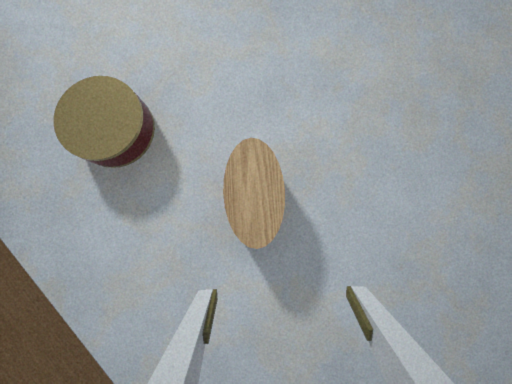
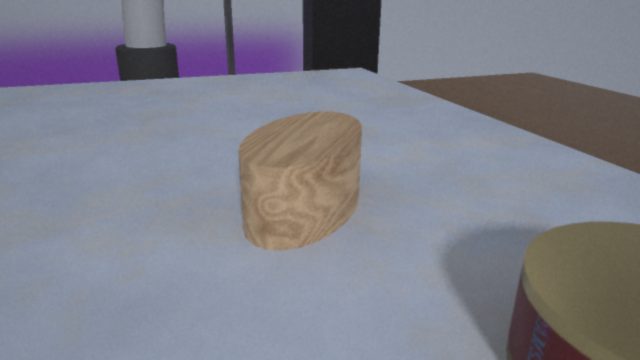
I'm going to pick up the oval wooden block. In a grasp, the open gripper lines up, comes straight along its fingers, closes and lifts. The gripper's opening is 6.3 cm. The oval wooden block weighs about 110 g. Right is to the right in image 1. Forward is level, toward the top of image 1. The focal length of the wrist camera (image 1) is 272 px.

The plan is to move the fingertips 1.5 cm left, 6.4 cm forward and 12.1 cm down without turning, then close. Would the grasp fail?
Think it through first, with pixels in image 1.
Open fingertips: (222, 195) and (287, 193)
Their height above the table: 2.3 cm
Way in: clear.
The fingers overlap it by 2.2 cm from their tips.
Width at the pads: 5.5 cm
Once gripped, the pads press on it head-on.
Weight: about 110 g
Center of mass: (254, 194)
The pads can hold that.
Answer: No.
